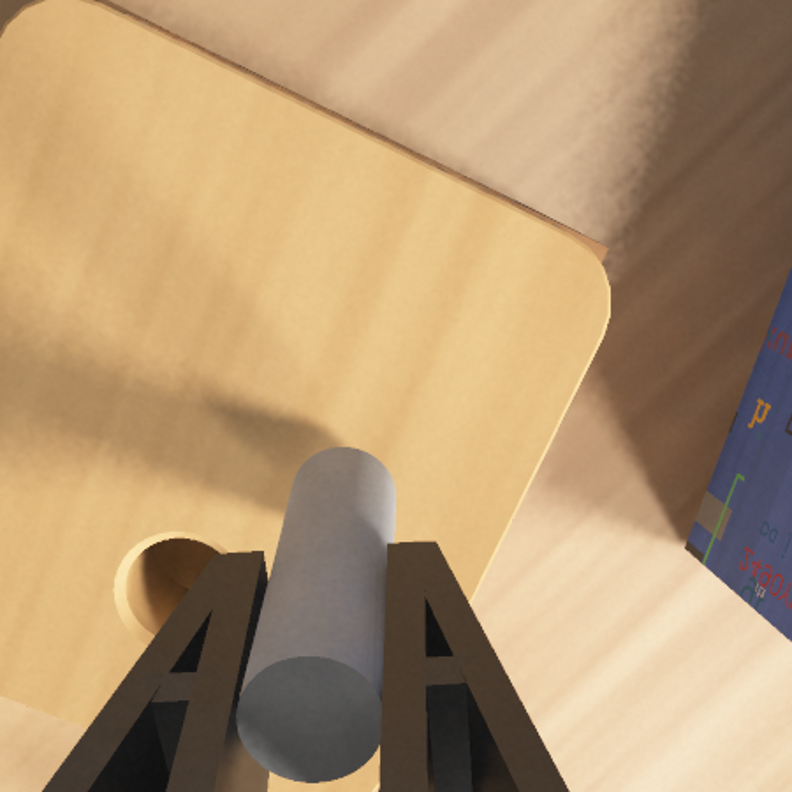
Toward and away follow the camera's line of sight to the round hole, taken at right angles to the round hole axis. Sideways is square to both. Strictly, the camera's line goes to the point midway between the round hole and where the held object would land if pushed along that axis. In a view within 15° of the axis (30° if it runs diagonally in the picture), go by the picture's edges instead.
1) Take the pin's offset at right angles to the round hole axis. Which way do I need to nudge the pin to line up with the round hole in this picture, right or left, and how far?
Left, 11.3 mm

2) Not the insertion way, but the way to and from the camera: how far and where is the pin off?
15.1 mm too close to the camera

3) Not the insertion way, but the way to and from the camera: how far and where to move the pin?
15.1 mm farther from the camera

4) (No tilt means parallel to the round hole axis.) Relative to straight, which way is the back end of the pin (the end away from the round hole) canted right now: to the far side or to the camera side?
Far side
